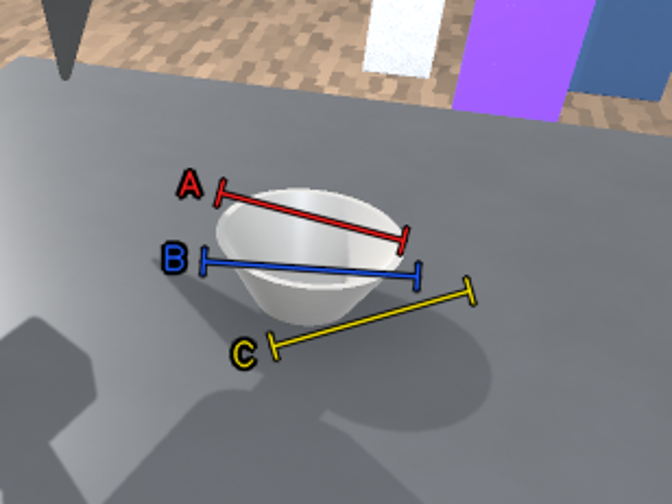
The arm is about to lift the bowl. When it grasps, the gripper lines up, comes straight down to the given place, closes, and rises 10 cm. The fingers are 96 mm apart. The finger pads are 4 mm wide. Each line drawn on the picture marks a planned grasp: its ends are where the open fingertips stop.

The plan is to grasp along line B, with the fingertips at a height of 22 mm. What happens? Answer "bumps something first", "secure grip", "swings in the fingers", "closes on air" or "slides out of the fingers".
secure grip
